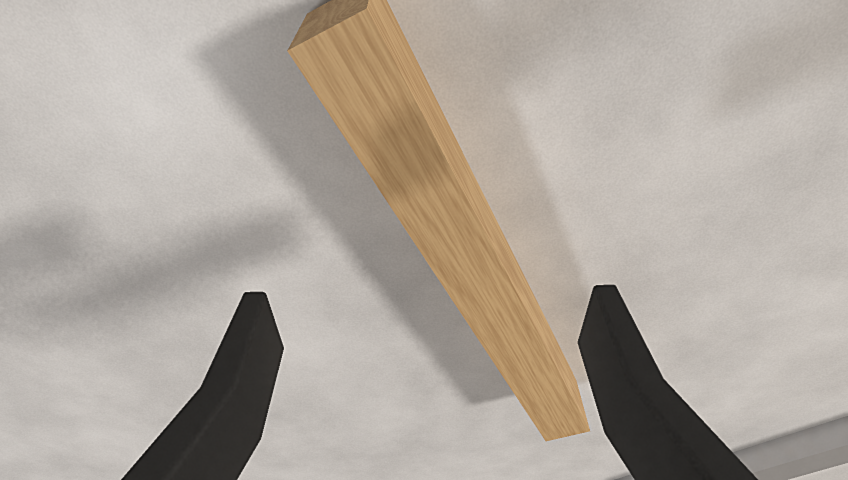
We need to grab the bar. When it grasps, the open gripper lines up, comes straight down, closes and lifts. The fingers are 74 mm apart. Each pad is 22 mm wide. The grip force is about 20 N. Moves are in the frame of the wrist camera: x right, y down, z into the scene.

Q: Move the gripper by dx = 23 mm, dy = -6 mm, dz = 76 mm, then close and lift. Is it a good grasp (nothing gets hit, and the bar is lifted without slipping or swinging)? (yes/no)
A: yes

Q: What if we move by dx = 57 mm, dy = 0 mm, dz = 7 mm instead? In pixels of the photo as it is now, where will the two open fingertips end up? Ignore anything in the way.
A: (509, 317) and (801, 312)

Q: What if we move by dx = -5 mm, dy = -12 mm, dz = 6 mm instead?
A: (264, 271) and (559, 265)

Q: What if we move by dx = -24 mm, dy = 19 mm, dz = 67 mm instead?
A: (262, 345) and (461, 341)

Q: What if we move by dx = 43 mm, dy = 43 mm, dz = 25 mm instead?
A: (449, 456) and (706, 452)

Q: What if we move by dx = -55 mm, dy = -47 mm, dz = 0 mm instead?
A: (47, 127) and (355, 120)

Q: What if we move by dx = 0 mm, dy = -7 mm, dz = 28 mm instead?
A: (303, 282) and (554, 277)
